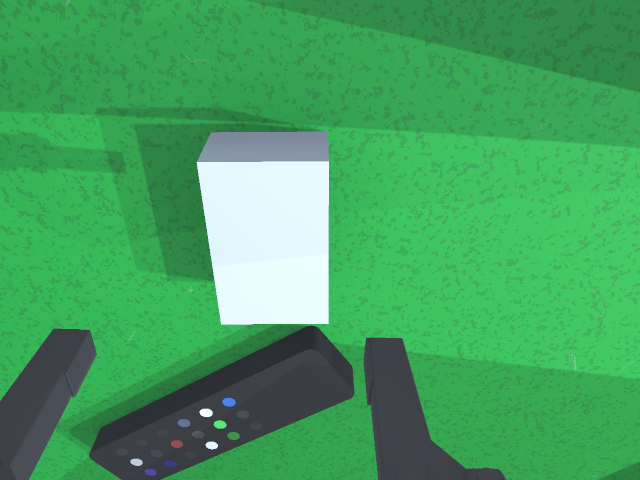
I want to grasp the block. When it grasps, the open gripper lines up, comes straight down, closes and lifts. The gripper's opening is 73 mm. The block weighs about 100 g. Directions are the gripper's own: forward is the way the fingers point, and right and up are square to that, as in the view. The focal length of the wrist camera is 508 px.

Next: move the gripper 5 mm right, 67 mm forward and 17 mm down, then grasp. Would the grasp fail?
Yes

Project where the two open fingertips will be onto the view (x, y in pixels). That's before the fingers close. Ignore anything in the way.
[178, 253] and [361, 259]

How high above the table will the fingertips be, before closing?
33 mm

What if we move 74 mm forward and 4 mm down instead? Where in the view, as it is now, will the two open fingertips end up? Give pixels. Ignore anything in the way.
[166, 214] and [350, 220]

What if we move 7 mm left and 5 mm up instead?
[61, 326] and [338, 334]

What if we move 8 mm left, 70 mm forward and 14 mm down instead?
[147, 243] and [329, 248]
